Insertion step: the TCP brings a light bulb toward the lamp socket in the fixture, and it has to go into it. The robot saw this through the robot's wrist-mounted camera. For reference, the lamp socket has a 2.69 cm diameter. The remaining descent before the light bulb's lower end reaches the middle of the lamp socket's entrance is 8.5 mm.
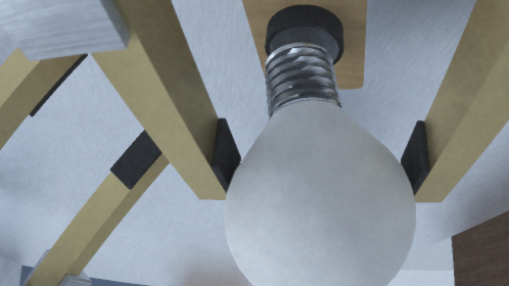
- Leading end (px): [298, 63]
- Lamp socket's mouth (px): [304, 50]
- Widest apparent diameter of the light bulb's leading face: 63 px
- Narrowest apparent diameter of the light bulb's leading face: 39 px
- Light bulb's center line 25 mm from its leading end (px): [306, 119]
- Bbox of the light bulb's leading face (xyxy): [266, 42, 329, 82]
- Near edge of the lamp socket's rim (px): [305, 26]
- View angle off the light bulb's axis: 50.7 degrees
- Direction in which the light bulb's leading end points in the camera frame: [-0.14, -0.91, 0.38]
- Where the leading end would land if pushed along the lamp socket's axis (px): [299, 46]

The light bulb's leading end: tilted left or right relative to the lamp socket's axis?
Left

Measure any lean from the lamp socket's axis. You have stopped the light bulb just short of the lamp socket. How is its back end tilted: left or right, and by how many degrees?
Right, 8.6°

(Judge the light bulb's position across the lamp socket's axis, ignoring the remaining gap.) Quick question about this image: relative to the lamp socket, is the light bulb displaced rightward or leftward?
It's displaced leftward.

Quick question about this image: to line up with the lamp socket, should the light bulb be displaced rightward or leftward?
It should be displaced rightward.

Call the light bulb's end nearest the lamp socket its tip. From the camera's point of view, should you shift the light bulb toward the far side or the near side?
The far side

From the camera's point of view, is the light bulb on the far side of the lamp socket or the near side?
The near side
